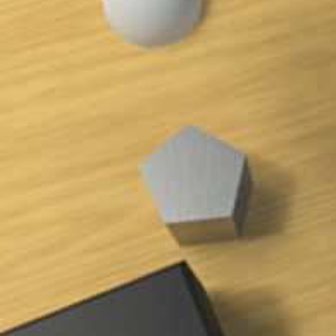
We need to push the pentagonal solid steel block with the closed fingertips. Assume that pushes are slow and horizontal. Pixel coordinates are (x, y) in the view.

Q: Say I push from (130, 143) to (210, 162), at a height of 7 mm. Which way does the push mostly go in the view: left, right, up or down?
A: right

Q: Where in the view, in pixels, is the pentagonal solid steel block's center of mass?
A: (200, 190)

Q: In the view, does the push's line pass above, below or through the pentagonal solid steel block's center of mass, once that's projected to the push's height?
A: Above it

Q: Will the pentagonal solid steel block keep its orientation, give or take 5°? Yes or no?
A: No
